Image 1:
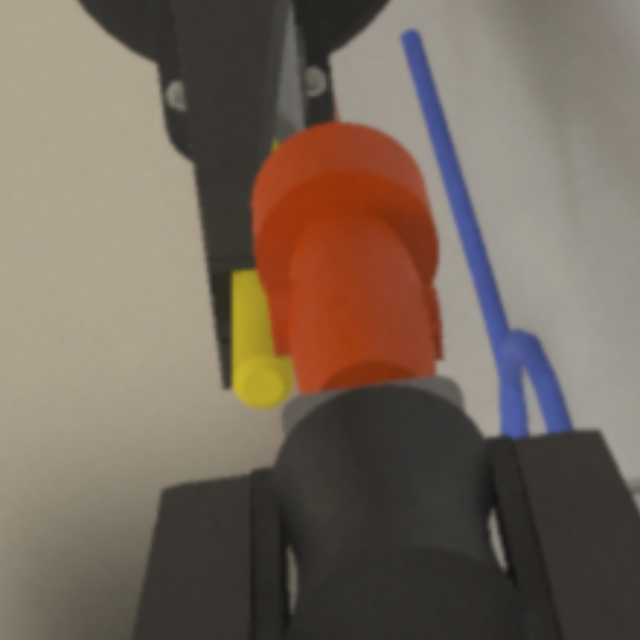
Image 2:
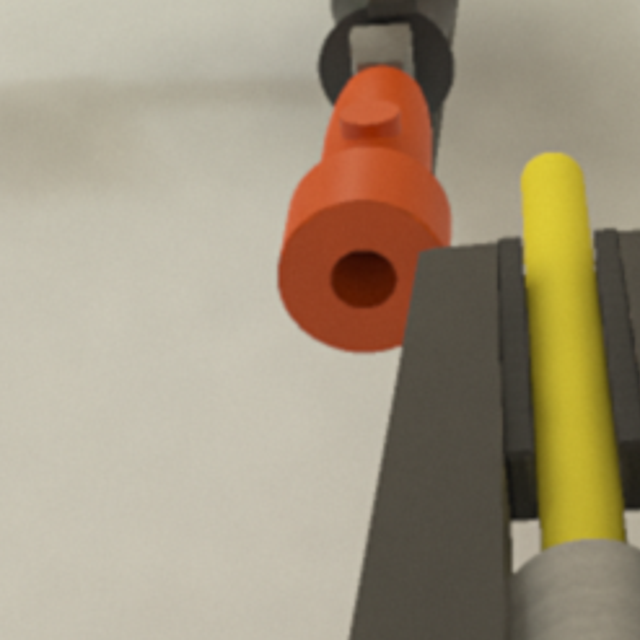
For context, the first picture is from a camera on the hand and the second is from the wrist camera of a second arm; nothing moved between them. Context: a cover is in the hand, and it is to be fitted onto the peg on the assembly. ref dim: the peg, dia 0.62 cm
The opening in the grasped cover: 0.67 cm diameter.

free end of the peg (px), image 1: [263, 387]
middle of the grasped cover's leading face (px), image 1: [339, 202]
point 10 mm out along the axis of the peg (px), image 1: [264, 434]
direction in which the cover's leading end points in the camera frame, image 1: [-0.11, -0.38, 0.92]
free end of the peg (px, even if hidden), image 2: [552, 176]
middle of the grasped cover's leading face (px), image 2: [363, 279]
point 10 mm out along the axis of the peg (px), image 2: [548, 133]
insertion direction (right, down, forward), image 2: [0.05, 0.36, -0.93]
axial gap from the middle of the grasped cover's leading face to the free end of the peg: 0 mm
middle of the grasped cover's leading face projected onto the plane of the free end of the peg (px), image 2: [363, 280]
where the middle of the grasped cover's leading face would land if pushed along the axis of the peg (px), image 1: [339, 201]

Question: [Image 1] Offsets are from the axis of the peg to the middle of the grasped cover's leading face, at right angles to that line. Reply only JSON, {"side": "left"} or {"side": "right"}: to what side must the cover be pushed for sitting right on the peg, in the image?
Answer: {"side": "left"}

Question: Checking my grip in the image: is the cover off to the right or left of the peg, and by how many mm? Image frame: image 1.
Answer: Right, 9 mm

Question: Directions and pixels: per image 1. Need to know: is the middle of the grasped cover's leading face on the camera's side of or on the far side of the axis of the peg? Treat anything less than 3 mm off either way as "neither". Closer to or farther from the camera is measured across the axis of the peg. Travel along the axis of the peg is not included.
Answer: camera's side

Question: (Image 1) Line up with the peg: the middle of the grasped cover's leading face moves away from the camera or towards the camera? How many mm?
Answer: away, 20 mm

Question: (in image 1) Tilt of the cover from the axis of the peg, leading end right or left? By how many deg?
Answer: left, 1°

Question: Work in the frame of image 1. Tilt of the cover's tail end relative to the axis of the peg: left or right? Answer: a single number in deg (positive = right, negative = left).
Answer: +1

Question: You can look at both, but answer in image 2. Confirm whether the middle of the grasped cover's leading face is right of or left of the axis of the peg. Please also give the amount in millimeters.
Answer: left, 19 mm
